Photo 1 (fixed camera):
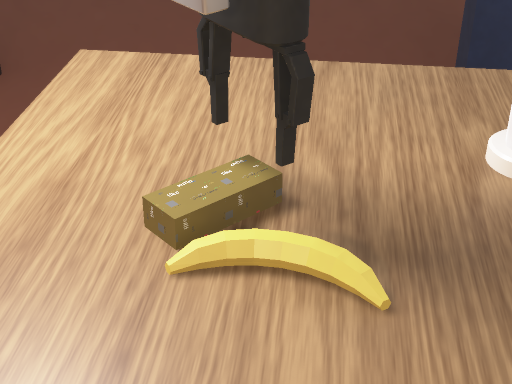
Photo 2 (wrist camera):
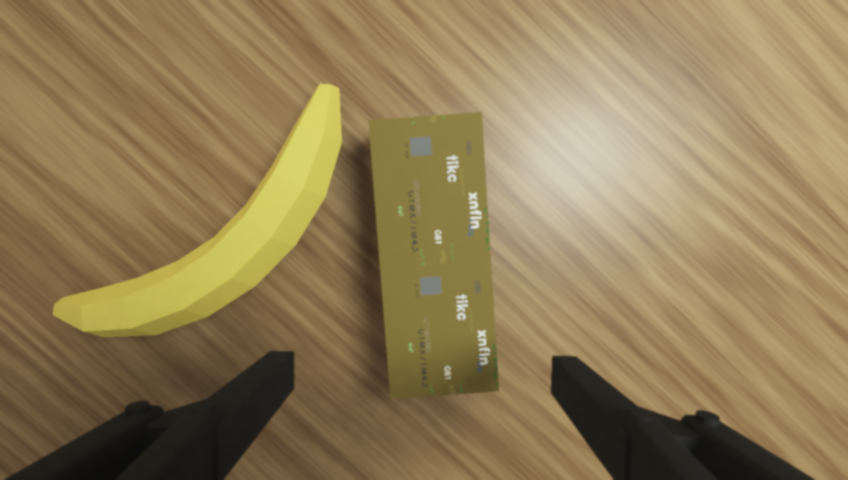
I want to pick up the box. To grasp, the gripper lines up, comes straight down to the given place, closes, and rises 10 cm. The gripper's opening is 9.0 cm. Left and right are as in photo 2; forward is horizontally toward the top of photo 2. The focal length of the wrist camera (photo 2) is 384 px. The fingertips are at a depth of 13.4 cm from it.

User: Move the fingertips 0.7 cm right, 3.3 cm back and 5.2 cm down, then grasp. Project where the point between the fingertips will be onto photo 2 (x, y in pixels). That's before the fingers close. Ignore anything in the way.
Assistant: [437, 397]

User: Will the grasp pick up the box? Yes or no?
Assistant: No
